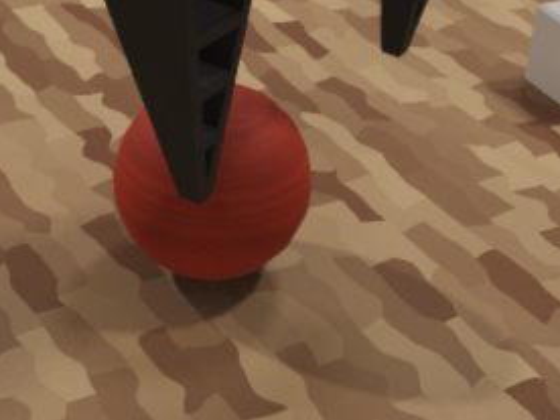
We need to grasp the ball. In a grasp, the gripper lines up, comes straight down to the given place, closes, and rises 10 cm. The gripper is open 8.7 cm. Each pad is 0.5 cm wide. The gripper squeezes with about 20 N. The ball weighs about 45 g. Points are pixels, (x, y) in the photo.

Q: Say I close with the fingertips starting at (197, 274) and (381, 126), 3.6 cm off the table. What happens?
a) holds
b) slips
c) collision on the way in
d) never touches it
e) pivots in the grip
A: d
